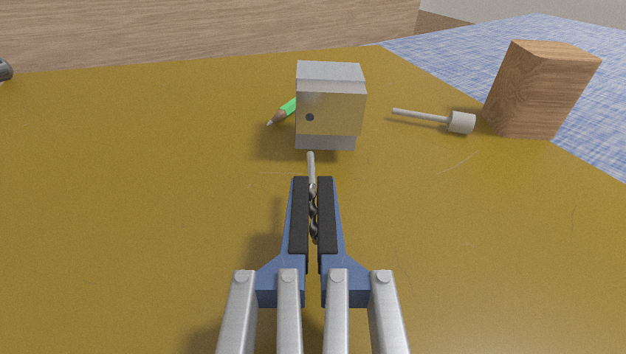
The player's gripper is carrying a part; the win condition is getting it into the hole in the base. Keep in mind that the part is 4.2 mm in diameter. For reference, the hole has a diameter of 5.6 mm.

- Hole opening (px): x=309, y=117
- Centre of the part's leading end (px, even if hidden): x=310, y=153
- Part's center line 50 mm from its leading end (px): x=314, y=224
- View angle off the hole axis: 28.4°
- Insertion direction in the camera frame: [-0.01, -0.63, 0.77]
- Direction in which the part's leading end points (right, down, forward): [-0.04, -0.65, 0.76]
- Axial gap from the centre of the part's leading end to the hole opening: 34.7 mm
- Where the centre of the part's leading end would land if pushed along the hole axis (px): x=310, y=121
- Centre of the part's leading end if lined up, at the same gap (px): x=309, y=148
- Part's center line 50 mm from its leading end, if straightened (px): x=310, y=223

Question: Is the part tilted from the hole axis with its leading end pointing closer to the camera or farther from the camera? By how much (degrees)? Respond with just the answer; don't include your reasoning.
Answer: Closer, 1.1°

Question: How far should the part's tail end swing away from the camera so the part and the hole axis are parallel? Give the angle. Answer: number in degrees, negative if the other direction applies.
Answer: -1.1

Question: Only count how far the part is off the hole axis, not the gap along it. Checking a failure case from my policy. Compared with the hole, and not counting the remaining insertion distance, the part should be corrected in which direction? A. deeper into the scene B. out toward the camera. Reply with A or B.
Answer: B

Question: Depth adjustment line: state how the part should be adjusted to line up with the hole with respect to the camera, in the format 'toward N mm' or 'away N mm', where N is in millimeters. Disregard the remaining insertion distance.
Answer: toward 3.3 mm

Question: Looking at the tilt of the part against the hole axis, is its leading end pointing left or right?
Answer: Left
